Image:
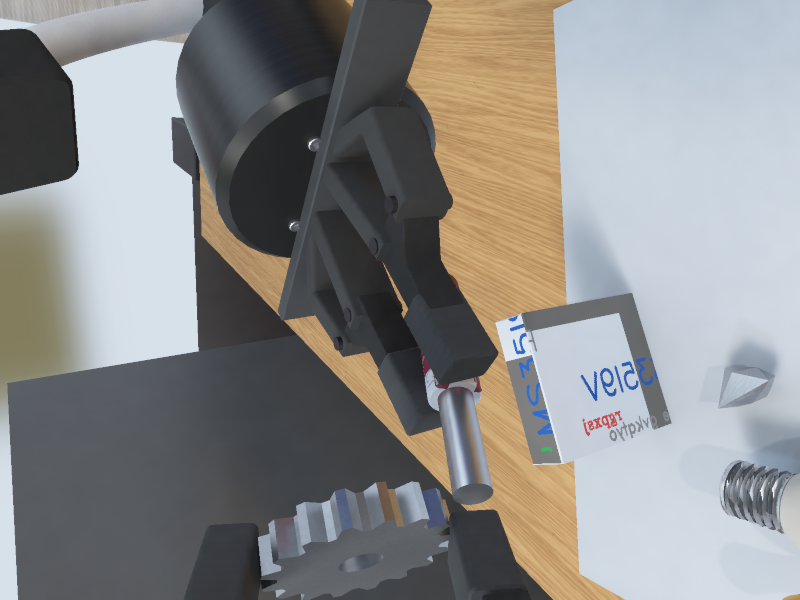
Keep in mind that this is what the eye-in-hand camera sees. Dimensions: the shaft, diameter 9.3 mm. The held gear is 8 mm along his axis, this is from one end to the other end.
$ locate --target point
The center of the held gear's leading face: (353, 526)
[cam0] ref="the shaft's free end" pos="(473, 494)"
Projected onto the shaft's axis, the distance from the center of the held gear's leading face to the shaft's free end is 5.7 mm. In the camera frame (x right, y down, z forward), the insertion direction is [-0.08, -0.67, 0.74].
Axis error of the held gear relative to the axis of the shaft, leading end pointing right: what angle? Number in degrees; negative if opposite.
-9
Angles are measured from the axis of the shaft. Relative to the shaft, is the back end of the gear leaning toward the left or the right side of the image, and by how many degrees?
Toward the right side, 9 degrees
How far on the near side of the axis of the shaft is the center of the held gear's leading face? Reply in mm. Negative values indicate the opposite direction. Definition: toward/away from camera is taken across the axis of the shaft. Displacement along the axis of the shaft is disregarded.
+2.0
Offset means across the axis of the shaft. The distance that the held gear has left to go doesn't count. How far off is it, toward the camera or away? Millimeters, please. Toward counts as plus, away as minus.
+2.0 mm
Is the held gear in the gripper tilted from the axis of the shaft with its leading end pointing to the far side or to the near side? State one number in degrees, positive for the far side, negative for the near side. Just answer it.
-8
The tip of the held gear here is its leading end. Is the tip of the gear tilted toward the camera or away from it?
toward
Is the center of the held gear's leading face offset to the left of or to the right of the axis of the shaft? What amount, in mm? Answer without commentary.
27.1 mm left
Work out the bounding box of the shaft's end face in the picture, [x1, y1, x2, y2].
[452, 483, 493, 504]
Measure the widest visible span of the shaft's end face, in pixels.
41
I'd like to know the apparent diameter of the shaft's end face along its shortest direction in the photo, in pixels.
21
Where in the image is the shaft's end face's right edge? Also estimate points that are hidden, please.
(493, 492)
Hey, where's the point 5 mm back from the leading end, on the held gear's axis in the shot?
(358, 549)
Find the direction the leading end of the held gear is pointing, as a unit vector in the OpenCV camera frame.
[-0.25, -0.74, 0.63]
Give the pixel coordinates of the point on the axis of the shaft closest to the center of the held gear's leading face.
(477, 517)
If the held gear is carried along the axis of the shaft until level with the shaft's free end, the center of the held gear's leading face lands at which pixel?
(353, 502)
